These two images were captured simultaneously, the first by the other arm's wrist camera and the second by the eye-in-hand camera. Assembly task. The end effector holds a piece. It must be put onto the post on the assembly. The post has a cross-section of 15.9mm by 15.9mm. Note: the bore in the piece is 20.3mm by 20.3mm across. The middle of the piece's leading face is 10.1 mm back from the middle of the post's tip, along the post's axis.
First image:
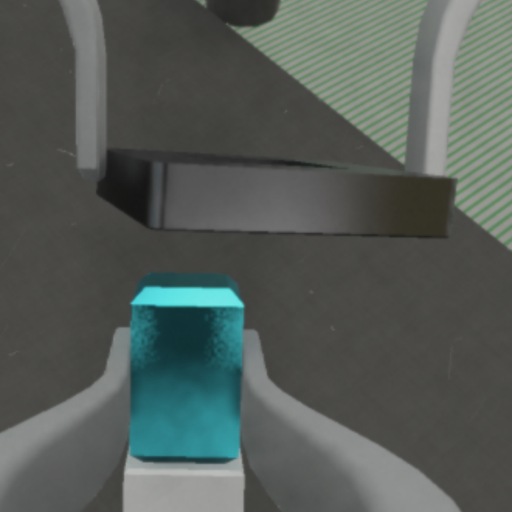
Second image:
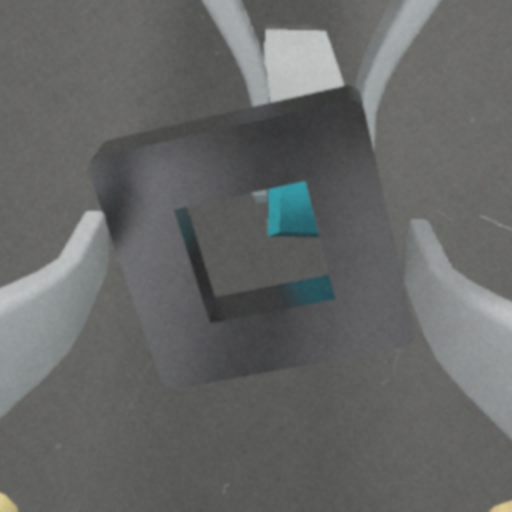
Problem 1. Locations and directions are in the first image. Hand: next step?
Swing the piece's rear end 3 degrees to the left, pivoting on its leading end. Turn it 16 degrees clockwise, as seen from its rear end. Move the piece 9.6 mm to the left. Then slide it straight on.

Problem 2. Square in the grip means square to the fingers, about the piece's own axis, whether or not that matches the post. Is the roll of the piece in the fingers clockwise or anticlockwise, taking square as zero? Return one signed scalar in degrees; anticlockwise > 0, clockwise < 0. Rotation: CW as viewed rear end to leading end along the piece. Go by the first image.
16
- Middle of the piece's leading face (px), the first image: [253, 214]
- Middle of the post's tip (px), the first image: [187, 280]
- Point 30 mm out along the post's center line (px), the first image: [191, 77]
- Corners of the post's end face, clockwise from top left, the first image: [150, 272], [225, 273], [229, 289], [145, 287]
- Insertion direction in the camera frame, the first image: [-0.02, 0.99, 0.15]
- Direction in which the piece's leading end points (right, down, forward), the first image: [-0.07, 0.99, 0.15]
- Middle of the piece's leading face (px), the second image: [258, 231]
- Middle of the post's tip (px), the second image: [314, 201]
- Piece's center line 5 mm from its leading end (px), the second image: [256, 246]
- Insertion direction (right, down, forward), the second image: [0.01, -0.32, 0.95]
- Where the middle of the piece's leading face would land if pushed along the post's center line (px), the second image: [259, 205]
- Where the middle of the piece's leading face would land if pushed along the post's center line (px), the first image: [251, 280]
